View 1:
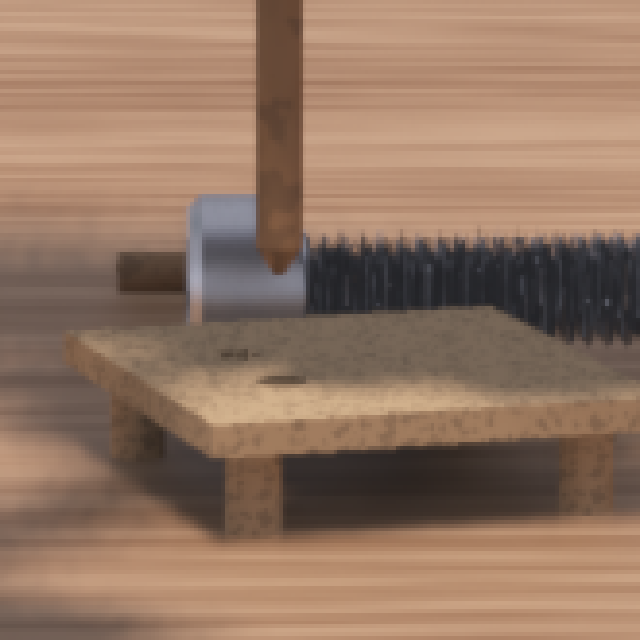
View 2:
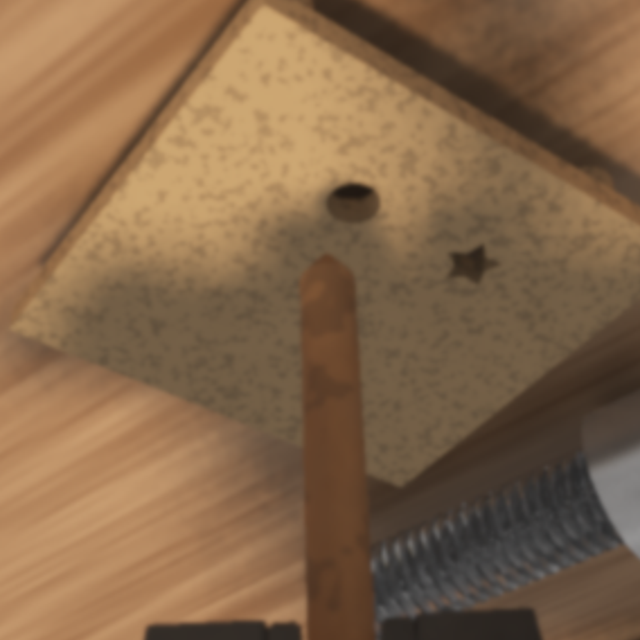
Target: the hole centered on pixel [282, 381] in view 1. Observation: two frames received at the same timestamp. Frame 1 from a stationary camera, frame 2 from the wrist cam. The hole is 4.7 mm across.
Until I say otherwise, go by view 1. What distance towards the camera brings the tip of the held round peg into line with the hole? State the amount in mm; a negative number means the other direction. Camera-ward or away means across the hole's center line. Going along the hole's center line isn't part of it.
-5

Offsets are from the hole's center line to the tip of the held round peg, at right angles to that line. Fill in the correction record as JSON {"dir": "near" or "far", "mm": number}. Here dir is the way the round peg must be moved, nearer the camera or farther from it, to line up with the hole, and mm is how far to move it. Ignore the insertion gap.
{"dir": "far", "mm": 5}
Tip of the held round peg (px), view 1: [279, 274]
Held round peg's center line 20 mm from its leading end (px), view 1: [279, 51]
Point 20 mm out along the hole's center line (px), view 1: [282, 161]
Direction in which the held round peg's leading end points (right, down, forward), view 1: [-0.01, 0.97, 0.26]
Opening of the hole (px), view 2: [353, 203]
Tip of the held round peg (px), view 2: [326, 258]
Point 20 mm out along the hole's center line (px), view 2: [364, 385]
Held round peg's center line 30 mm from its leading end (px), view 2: [340, 601]
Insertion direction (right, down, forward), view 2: [-0.04, -0.75, 0.66]
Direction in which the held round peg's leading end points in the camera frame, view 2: [-0.04, -0.75, 0.66]
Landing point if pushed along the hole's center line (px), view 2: [323, 167]
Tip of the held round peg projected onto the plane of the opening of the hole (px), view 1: [278, 391]
